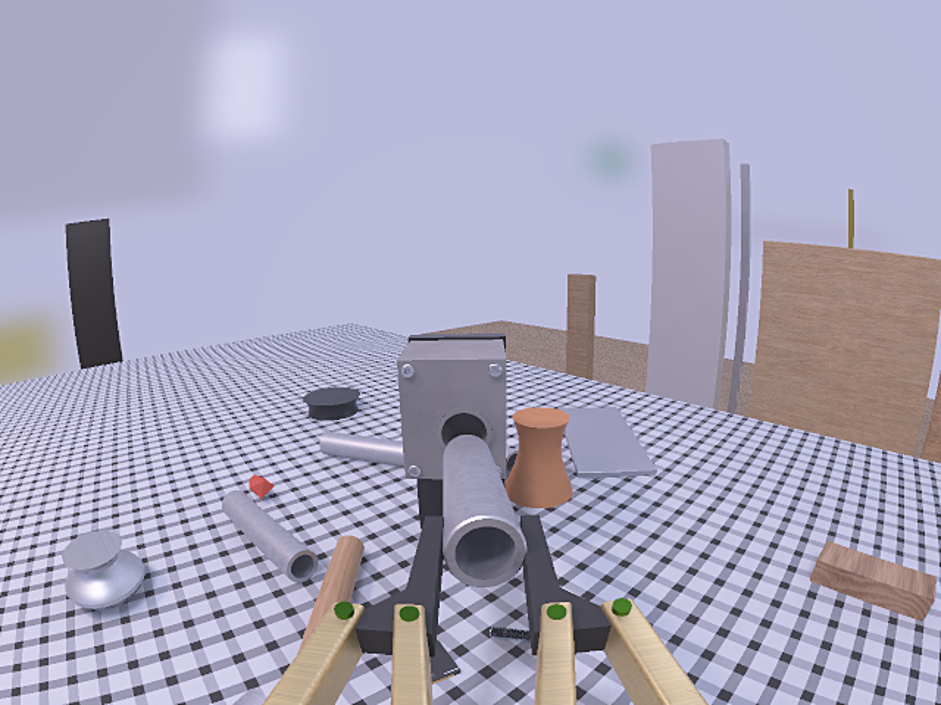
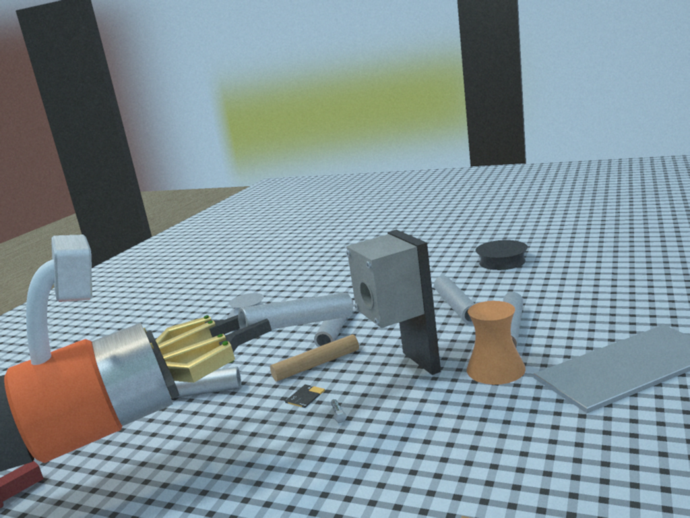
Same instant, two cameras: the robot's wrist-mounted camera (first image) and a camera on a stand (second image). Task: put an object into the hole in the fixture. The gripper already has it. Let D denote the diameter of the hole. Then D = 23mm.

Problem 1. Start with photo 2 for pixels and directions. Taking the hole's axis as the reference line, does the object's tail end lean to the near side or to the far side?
near side
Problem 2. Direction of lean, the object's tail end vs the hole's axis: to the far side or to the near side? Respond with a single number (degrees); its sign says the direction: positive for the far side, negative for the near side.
-9.2
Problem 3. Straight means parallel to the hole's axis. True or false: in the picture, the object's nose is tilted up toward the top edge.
False
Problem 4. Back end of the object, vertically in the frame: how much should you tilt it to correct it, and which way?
7.8°, down
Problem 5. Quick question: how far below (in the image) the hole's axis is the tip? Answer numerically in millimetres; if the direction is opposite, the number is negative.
4
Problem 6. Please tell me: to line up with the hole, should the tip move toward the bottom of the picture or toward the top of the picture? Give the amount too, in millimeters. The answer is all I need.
up, 4 mm
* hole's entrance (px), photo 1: [464, 434]
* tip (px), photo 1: [467, 457]
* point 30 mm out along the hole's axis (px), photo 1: [461, 460]
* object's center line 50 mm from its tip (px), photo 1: [474, 493]
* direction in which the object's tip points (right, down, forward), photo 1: [-0.06, -0.04, 1.00]
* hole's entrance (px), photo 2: [365, 294]
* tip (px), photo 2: [346, 304]
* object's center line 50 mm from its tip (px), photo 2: [296, 312]
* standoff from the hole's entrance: 21 mm
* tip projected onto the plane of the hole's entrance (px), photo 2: [367, 298]
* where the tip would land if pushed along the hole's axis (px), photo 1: [468, 439]
